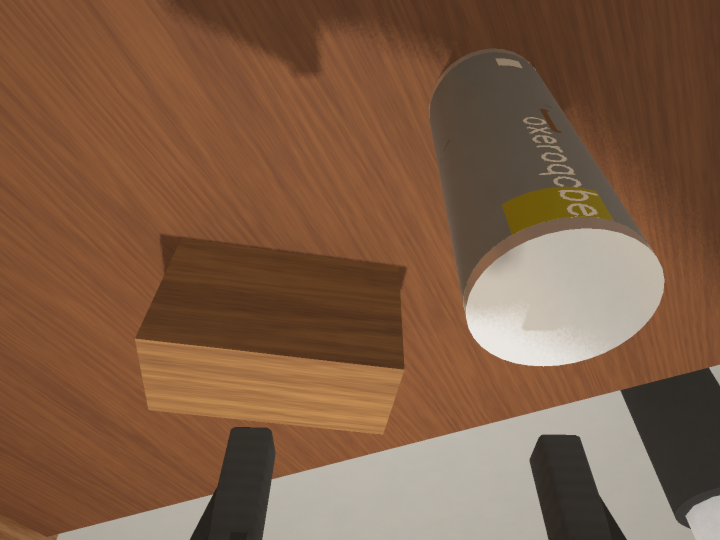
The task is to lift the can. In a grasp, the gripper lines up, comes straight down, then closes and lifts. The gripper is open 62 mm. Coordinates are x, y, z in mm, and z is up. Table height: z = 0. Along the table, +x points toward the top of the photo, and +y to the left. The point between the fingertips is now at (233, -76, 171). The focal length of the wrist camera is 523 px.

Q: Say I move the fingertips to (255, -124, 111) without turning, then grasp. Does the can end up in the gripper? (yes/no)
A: yes

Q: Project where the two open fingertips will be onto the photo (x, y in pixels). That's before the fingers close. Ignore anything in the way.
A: (454, 222) and (662, 226)

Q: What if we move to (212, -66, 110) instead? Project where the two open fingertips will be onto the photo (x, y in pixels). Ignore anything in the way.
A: (276, 318) and (451, 321)

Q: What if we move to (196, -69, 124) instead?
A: (283, 377) and (458, 381)

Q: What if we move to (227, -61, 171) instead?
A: (217, 453) and (467, 459)

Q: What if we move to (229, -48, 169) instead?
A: (163, 438) and (412, 444)

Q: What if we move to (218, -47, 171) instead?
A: (167, 470) and (406, 476)

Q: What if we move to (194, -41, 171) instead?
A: (167, 512) and (381, 518)

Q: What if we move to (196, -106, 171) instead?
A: (391, 514) and (609, 520)
